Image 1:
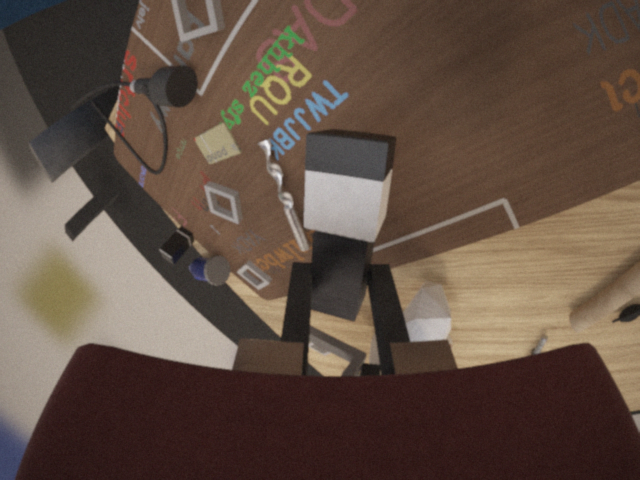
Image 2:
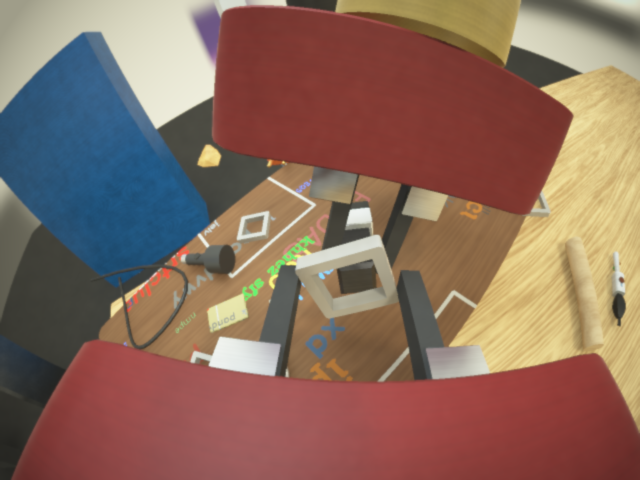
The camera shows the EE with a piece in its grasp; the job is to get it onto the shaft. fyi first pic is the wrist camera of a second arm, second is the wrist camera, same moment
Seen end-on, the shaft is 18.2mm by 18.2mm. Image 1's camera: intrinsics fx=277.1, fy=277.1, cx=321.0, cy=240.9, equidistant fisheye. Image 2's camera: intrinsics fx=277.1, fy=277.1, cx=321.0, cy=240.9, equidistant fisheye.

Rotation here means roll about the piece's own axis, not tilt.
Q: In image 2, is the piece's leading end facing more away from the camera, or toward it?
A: Away
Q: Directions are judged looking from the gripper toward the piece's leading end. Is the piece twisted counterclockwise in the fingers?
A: Yes
